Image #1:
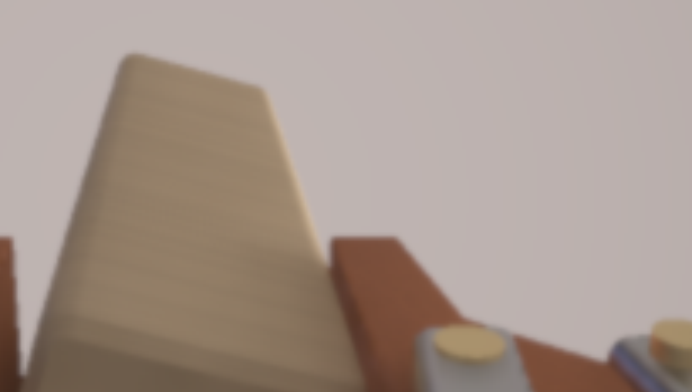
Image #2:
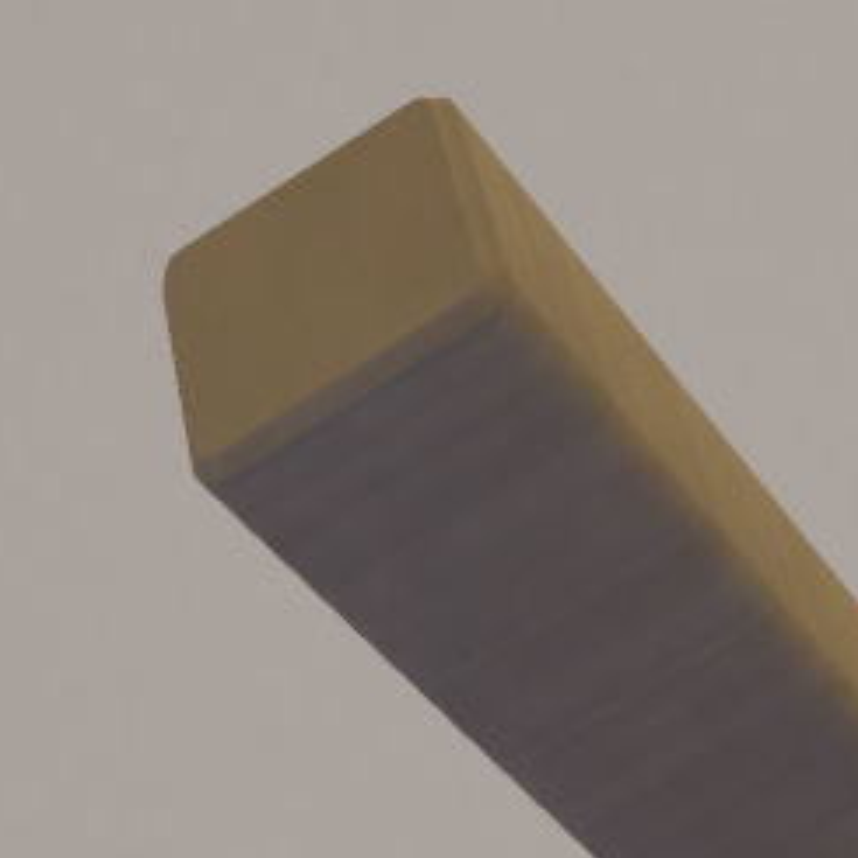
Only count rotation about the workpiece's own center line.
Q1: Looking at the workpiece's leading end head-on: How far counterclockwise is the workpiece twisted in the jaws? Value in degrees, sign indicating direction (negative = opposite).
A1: 16

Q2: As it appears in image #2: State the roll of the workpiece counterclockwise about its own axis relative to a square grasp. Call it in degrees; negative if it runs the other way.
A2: 16

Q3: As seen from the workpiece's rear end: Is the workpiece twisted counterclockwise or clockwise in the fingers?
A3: Clockwise

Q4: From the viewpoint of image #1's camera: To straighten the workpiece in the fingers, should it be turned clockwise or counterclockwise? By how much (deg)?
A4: Counterclockwise, 16°
